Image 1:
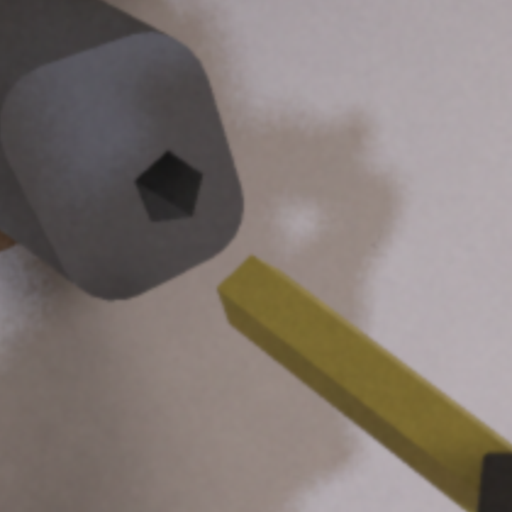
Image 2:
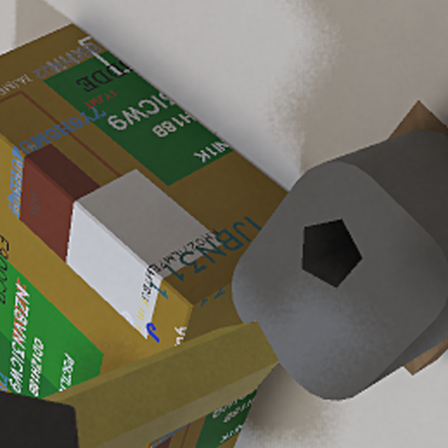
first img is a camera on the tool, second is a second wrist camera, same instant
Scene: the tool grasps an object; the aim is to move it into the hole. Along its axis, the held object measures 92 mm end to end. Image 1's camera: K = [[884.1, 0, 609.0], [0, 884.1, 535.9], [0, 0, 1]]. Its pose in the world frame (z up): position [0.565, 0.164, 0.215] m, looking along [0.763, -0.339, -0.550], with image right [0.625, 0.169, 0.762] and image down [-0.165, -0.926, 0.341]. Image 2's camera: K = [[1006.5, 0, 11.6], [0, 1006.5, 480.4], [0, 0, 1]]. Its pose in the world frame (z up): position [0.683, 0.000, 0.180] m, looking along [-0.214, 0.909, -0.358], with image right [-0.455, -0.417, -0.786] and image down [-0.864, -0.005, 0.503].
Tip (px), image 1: (249, 290)
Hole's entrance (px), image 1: (170, 189)
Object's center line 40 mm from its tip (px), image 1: (420, 422)
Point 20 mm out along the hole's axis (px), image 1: (236, 230)
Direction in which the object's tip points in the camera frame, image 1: [-0.77, -0.58, 0.27]
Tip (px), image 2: (244, 354)
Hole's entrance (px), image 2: (329, 252)
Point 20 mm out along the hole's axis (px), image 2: (270, 279)
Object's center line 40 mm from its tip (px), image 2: (101, 418)
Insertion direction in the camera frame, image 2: [0.72, -0.38, 0.58]
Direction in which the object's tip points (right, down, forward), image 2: [0.68, -0.32, 0.66]
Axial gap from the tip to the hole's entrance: 38.0 mm
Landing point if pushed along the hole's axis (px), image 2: (359, 295)
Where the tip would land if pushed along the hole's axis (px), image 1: (117, 202)
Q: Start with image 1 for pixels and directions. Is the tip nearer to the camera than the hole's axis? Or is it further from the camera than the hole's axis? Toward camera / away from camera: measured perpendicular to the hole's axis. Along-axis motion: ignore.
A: Nearer
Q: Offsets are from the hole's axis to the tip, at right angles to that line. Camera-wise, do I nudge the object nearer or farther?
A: farther
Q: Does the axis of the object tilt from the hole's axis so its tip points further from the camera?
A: No
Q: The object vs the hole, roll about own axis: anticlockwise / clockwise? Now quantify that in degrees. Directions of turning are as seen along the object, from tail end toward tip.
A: Anticlockwise, 2°
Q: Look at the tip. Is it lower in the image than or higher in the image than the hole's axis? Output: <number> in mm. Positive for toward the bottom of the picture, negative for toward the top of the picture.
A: 7.4
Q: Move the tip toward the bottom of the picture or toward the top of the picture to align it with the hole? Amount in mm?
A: Up, 7.4 mm
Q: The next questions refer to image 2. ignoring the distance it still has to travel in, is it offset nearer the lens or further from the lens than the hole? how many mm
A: nearer the lens, 2.1 mm
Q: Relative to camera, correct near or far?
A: Far
